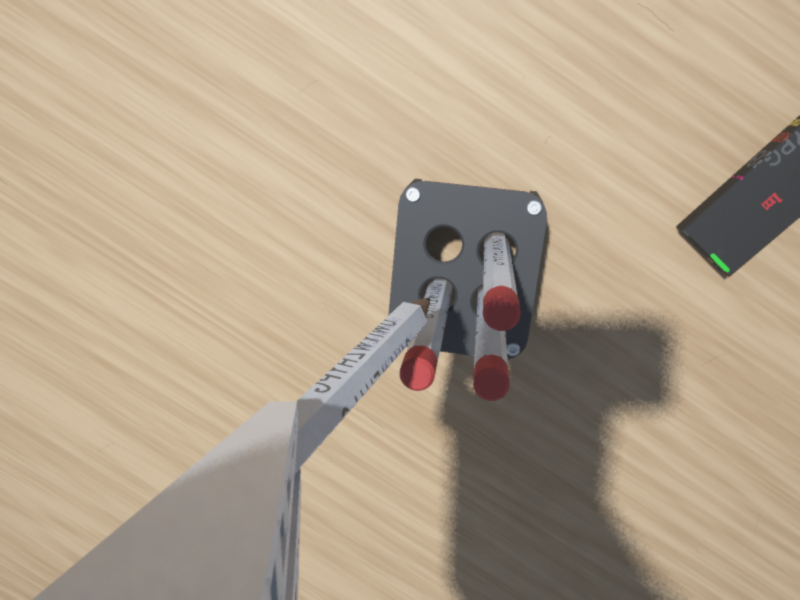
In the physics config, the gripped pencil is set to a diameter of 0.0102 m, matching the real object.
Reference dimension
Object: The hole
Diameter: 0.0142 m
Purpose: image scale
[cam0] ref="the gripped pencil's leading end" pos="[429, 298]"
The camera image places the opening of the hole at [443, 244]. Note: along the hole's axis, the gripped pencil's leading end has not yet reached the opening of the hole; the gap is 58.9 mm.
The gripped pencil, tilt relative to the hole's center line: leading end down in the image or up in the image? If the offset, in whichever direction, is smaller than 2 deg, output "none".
none
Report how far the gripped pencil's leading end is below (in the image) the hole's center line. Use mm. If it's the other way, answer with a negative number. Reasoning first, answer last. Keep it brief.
Leading end at [429, 298], hole at [443, 244]
Gap along the axis ≈ 58.9 mm
Pushed straight in, it lands at [441, 258]
Its miss has a component of 13.6 px down in the image
Scale that way ≈ 2.48 px/mm
Offset = 13.6 / 2.48 = 5.5 mm
Answer: 5.5
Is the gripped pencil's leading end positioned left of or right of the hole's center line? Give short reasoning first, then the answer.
Leading end at [429, 298], hole at [443, 244]
Gap along the axis ≈ 58.9 mm
Pushed straight in, it lands at [441, 258]
Its miss has a component of 1.8 px left
Scale that way ≈ 2.53 px/mm
Offset = 1.8 / 2.53 = 0.7 mm
Answer: left
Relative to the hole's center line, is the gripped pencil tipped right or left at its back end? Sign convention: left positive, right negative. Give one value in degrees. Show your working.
Leading end at [429, 298]
50 mm back along its center line: [373, 356]
If it were straight, that would be at [411, 355]
The difference has a component of 38.9 px left
At about 4.1 px/mm, that's 38.9 / 4.1 = 9.5 mm
Its back end leans asin(9.5 / 50) = 11° that way, so its leading end points right
Answer: 11
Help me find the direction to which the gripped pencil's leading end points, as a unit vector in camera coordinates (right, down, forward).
[0.31, -0.28, 0.91]
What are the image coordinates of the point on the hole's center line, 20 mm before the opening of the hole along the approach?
[440, 255]
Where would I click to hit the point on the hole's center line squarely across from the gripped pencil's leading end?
[431, 281]
